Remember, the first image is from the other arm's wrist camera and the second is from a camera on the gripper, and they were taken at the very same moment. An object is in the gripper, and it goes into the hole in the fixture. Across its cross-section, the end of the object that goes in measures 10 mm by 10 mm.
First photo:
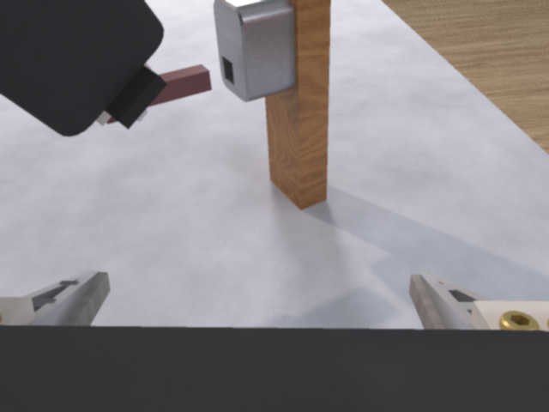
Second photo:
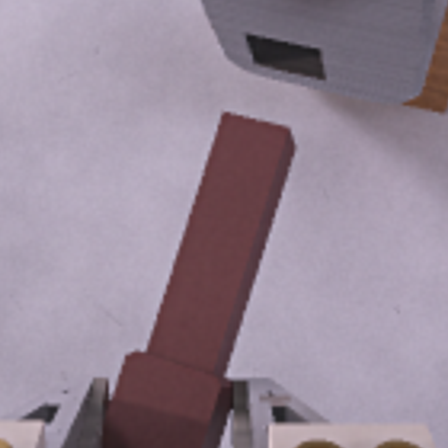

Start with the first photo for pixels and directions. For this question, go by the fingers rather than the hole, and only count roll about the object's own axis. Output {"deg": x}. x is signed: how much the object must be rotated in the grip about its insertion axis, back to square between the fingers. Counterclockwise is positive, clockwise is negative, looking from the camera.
{"deg": -12}
